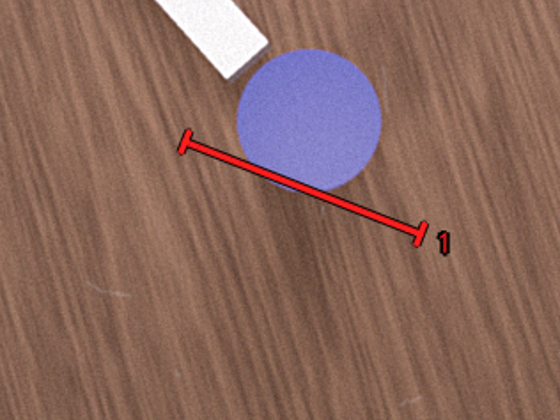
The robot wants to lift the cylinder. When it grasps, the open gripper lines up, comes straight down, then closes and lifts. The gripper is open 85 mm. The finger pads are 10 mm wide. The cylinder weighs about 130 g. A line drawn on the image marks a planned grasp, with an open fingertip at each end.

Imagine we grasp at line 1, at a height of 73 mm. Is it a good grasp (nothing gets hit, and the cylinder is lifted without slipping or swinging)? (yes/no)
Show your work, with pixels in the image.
Open fingertips: (185, 141) and (420, 234)
Way in: clear.
The fingers overlap it by 23 mm from their tips.
They meet a corner or a slope.
That's too steep for friction to hold.
Answer: no
